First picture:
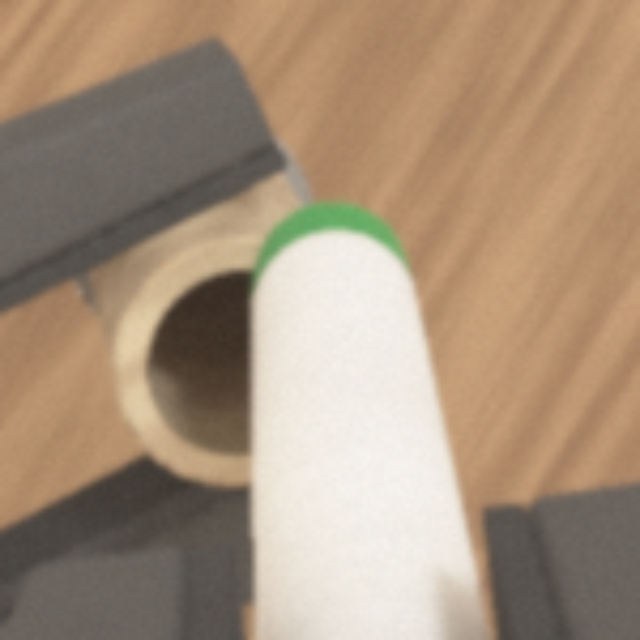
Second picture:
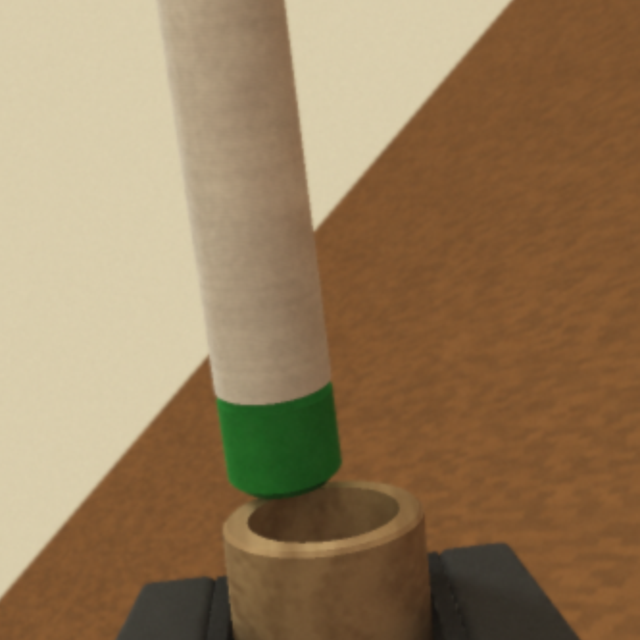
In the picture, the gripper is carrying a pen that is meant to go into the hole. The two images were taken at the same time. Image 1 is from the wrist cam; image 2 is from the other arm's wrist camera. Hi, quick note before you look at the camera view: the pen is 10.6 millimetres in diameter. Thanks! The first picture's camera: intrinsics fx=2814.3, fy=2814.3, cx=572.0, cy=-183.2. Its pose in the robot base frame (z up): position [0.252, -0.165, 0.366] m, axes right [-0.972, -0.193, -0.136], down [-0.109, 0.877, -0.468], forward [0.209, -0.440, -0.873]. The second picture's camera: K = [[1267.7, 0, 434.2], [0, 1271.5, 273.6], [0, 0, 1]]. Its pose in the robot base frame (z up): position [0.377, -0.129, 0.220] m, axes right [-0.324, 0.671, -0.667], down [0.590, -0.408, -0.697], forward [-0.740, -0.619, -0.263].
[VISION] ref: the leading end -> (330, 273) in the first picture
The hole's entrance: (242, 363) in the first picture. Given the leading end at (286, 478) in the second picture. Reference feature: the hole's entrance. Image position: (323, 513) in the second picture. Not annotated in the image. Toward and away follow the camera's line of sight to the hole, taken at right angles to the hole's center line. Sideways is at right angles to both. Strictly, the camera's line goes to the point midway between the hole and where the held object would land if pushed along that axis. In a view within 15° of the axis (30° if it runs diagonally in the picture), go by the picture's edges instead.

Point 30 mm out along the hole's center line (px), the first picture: (298, 505)
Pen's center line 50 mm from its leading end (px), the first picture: (359, 528)
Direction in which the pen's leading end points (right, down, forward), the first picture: [-0.11, -0.10, 0.99]
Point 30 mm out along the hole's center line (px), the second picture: (292, 169)
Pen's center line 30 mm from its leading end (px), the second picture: (242, 159)
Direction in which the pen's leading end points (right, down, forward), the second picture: [0.09, 0.96, 0.28]
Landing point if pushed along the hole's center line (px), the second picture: (287, 487)
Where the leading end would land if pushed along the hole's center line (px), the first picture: (328, 270)
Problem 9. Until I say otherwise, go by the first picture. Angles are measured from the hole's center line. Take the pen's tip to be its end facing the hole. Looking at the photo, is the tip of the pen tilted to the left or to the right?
To the right.
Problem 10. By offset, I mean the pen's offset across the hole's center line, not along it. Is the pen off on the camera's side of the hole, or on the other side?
the camera's side
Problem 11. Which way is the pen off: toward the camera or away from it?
Toward the camera, 3 mm.
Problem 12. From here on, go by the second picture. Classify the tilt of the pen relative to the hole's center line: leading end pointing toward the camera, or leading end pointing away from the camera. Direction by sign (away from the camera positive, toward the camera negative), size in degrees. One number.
6
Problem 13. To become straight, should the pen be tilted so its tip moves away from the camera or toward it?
It should be tilted so its tip moves toward the camera.
